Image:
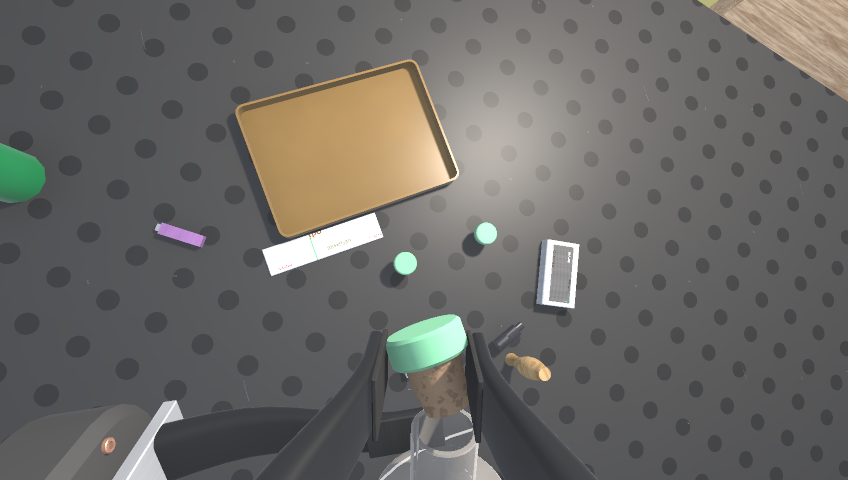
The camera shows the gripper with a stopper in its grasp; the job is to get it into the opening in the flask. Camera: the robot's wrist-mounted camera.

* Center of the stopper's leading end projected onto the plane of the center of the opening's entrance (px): (446, 432)
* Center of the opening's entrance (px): (445, 428)
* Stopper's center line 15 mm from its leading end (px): (432, 360)

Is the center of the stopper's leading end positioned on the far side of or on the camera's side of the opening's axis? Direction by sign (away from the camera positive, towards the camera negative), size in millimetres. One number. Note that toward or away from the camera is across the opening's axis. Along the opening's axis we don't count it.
-1.8

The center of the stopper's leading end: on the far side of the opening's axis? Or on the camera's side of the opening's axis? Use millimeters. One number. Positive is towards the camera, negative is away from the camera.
+1.8
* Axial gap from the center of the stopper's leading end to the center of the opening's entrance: 10.3 mm
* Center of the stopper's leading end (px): (448, 406)

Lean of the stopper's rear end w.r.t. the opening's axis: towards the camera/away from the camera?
Away

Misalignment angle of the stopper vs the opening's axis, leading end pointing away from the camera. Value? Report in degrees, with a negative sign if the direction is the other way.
-20
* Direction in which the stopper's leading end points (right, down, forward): [0.32, 0.95, -0.02]

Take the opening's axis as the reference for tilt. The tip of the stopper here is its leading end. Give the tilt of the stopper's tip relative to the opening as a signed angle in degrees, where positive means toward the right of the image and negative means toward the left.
+22°

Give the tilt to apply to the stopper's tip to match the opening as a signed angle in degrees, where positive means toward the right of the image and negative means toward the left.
-22°

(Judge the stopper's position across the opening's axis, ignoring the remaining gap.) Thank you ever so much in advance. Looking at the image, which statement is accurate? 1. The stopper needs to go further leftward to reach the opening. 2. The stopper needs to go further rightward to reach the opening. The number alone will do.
1
